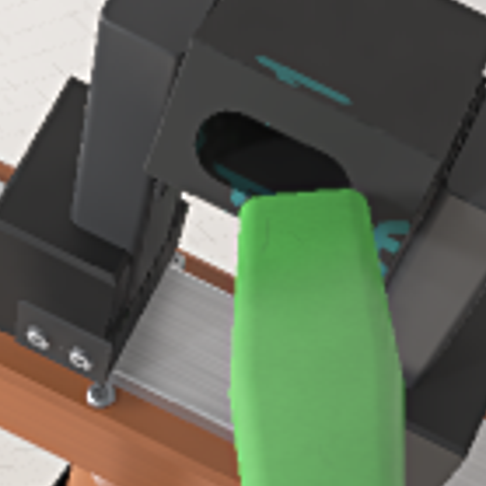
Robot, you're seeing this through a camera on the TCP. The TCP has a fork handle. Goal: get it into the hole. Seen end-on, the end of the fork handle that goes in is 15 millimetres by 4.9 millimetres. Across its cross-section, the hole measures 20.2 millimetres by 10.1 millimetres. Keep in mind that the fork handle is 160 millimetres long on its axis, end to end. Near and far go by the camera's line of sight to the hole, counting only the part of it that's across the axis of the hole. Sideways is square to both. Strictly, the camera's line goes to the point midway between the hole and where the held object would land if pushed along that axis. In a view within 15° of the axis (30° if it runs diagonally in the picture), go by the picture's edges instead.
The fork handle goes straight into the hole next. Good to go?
No. Tilt the fork handle's back end 8° to the left and 21° further from the camera, pivoting on its leading end. Roll it 27° clockwise, as seen from its back end. Move the fork handle 5.3 mm to the left. Then slide it straight in.
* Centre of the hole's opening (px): [272, 168]
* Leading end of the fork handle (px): [303, 205]
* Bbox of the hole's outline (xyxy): [194, 110, 351, 225]
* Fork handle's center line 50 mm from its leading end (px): [313, 346]
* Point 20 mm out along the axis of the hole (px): [222, 252]
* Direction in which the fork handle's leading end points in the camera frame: [0.03, -0.44, 0.90]
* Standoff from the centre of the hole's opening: 3.5 mm
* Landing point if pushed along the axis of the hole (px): [311, 190]
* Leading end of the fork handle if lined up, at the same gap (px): [264, 182]
